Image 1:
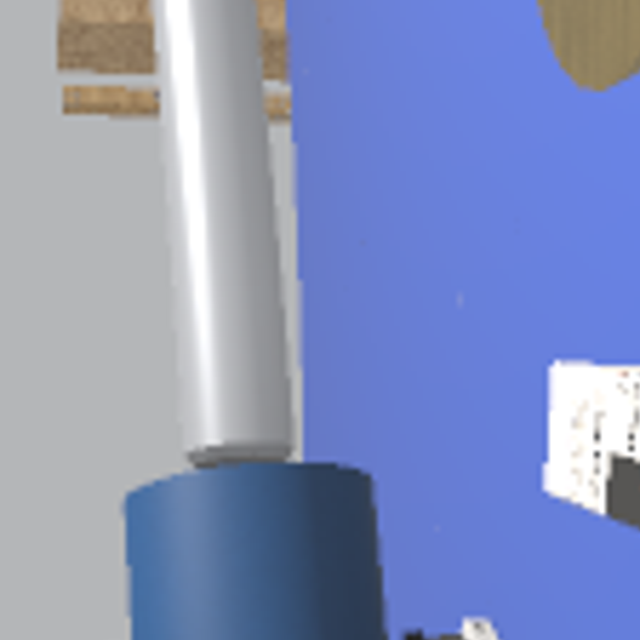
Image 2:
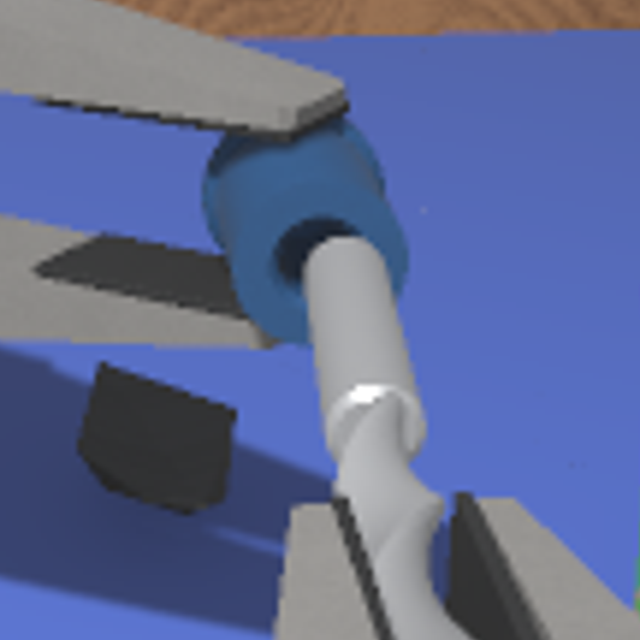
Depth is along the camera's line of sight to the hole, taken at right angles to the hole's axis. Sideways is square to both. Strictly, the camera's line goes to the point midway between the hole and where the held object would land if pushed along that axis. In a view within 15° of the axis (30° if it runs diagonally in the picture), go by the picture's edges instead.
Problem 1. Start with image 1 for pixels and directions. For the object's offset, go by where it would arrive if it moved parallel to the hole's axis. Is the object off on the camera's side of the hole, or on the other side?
the other side

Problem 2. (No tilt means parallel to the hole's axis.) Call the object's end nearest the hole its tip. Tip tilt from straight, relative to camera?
4° away from the camera.
